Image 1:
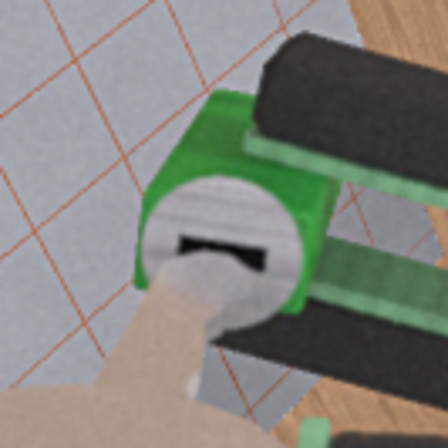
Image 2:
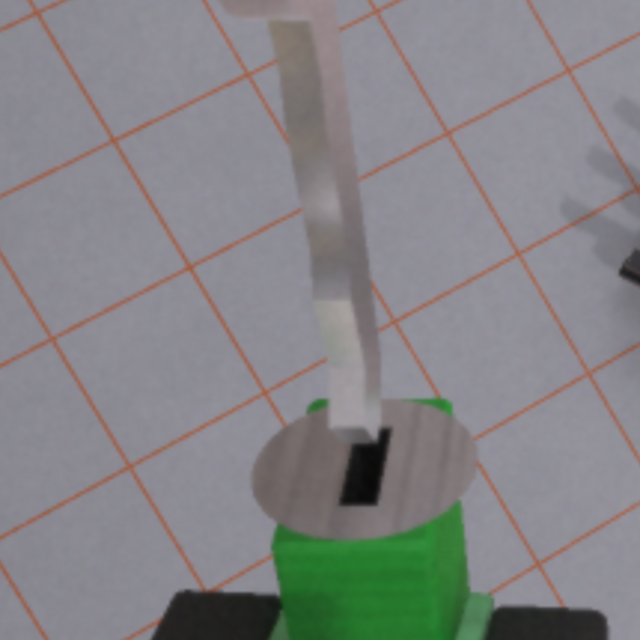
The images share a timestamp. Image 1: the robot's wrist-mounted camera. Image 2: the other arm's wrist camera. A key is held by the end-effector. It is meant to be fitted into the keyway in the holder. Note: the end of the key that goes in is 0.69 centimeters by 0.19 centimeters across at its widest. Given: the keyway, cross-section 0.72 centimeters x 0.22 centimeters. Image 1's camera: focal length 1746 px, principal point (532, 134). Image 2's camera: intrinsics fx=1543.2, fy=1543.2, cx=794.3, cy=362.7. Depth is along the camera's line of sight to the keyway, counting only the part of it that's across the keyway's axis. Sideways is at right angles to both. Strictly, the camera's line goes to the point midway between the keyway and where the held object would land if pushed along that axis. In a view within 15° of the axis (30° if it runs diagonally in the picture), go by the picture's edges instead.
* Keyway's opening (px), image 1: (222, 253)
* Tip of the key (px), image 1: (215, 264)
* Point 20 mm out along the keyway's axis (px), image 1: (173, 353)
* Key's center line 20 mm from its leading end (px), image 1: (163, 368)
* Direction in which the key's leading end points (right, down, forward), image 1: [0.00, -0.28, 0.96]
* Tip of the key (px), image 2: (361, 431)
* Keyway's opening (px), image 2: (366, 465)
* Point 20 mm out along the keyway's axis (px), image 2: (324, 164)
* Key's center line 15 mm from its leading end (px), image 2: (329, 205)
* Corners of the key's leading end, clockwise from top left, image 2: (347, 420), (380, 420), (376, 442), (341, 443)
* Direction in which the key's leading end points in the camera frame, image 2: [-0.05, 0.81, 0.58]
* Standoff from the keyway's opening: 2 mm
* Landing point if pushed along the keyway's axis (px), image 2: (366, 464)
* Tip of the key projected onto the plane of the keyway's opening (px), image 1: (220, 253)

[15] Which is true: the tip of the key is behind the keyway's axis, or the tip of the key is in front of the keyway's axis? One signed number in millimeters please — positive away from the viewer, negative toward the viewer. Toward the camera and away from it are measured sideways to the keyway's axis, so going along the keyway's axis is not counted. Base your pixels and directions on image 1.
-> 0

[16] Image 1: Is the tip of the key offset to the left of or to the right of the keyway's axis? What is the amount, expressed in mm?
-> 0 mm
